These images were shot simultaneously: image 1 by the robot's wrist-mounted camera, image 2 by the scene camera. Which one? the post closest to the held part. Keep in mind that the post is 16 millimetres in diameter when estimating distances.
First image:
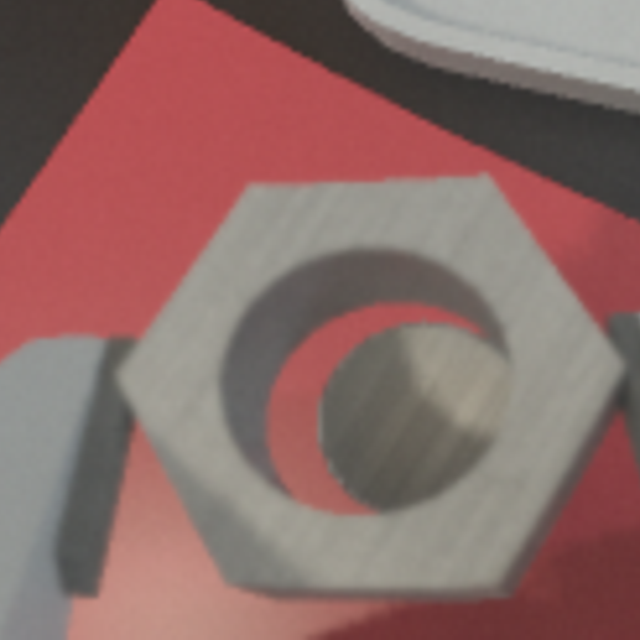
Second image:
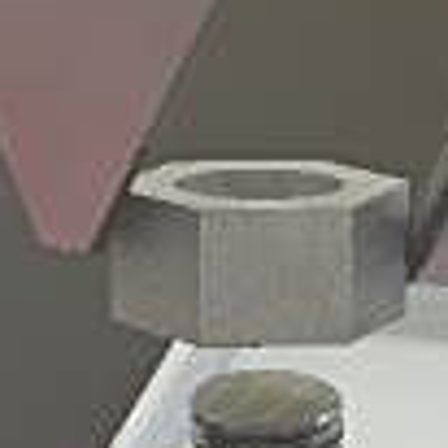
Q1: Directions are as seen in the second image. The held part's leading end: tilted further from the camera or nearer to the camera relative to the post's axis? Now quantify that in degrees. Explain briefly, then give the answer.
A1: Leading end at (259, 319)
10 mm back along its center line: (259, 219)
If it were straight, that would be at (260, 224)
The difference has a component of 5.8 px further from the camera
At about 3.54 px/mm, that's 5.8 / 3.54 = 1.6 mm
Its back end leans asin(1.6 / 10) = 9° that way, so its leading end points nearer to the camera
Answer: nearer, 9°
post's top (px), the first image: (422, 421)
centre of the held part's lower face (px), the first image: (394, 419)
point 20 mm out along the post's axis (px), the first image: (382, 415)
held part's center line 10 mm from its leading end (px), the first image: (372, 390)
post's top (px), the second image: (266, 396)
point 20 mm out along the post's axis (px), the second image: (270, 207)
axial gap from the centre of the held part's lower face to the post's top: 8.3 mm
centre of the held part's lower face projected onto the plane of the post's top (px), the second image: (257, 396)
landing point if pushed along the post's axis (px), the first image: (410, 421)

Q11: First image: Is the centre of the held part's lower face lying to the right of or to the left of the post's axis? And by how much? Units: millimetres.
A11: left, 0.9 mm

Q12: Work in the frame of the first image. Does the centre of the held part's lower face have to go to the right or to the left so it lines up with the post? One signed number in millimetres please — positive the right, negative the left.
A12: 0.9
